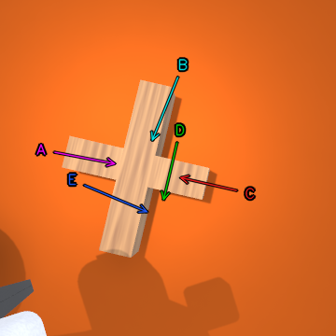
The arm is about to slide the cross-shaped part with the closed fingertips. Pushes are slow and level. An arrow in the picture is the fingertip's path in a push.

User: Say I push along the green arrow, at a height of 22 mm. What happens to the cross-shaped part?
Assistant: It slides, and turns clockwise by about 30° (seen from above).

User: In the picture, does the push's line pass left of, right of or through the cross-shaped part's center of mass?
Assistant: Right of it

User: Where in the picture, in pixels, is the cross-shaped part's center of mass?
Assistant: (139, 168)

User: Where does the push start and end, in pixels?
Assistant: From (177, 142) to (163, 199)
